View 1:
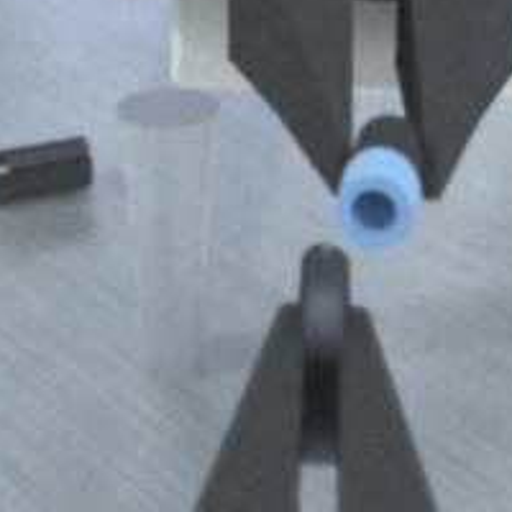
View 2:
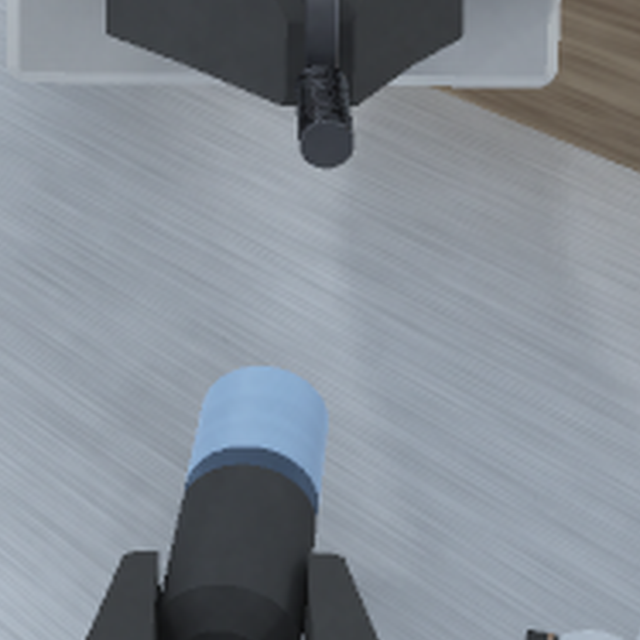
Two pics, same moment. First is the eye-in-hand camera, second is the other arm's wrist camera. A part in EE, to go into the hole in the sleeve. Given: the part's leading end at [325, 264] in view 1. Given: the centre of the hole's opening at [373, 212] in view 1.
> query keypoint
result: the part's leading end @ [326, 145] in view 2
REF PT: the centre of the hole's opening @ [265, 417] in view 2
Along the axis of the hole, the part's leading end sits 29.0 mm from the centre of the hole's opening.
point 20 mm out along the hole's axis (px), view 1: [354, 288]
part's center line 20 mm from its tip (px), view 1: [321, 376]
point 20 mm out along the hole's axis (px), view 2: [290, 265]
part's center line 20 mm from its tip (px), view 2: [317, 44]
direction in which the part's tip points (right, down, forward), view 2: [0.01, 0.43, -0.90]
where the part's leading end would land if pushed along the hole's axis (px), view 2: [296, 347]
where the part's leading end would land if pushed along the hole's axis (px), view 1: [357, 158]
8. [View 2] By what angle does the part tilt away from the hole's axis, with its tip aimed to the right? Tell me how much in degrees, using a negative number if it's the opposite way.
6.8
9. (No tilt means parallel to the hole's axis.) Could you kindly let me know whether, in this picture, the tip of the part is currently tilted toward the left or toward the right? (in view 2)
The tip is tilted toward the right.
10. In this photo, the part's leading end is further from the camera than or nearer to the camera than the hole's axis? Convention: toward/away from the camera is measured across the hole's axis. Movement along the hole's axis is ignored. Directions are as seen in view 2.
nearer
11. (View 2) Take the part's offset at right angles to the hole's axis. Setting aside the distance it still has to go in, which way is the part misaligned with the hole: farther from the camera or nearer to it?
Nearer
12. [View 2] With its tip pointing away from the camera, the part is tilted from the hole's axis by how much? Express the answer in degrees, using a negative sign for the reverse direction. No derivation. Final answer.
-1.9
